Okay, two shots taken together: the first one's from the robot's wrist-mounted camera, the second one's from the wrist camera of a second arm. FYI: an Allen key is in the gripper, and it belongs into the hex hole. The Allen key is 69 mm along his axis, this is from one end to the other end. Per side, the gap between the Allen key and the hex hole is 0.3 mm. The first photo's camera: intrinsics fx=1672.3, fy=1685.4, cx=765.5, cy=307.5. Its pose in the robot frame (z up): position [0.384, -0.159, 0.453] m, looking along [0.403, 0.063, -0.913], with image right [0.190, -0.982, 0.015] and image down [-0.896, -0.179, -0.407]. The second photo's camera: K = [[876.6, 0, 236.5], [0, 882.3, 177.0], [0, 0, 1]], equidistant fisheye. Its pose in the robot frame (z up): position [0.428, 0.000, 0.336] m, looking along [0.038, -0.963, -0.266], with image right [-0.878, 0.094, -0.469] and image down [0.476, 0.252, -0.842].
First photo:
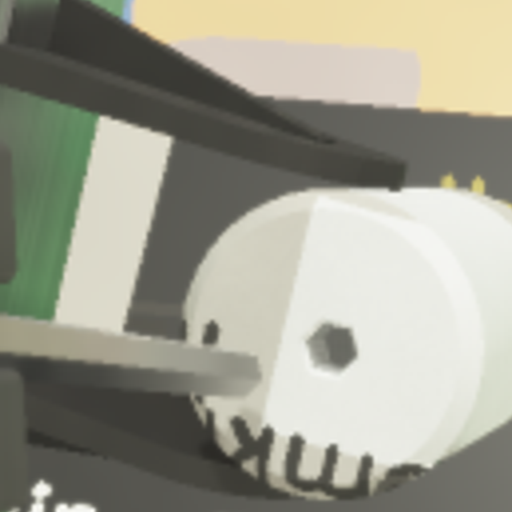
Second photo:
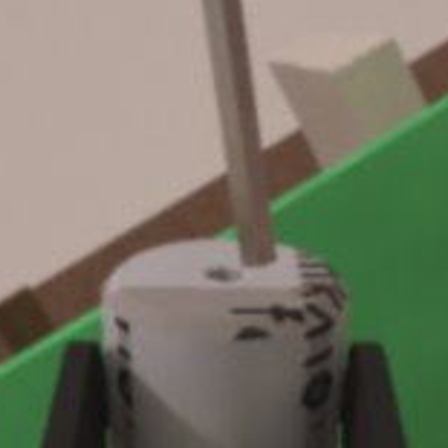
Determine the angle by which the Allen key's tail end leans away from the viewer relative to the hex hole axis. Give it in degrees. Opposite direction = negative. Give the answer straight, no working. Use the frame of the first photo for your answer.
-3
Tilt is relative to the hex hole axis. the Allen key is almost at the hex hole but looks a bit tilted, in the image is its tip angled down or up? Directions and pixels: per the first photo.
its tip is angled down.
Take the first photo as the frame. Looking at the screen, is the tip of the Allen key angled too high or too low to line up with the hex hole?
Too low
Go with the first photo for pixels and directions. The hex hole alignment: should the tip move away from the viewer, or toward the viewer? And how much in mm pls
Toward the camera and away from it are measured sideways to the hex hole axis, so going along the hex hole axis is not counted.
toward, 8.0 mm
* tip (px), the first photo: [240, 374]
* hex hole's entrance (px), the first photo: [330, 349]
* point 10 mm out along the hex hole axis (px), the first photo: [294, 359]
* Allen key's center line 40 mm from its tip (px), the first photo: [36, 350]
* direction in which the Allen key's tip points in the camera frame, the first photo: [0.07, 0.08, 0.99]
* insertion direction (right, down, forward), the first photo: [0.08, -0.07, 0.99]
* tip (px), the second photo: [259, 261]
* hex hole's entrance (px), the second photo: [225, 272]
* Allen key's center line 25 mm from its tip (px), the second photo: [229, 54]
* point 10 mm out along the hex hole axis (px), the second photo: [226, 197]
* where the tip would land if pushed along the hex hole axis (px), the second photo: [258, 293]
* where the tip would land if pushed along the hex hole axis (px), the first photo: [256, 369]
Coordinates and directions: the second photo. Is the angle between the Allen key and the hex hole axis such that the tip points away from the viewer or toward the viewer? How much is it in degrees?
away, 2°
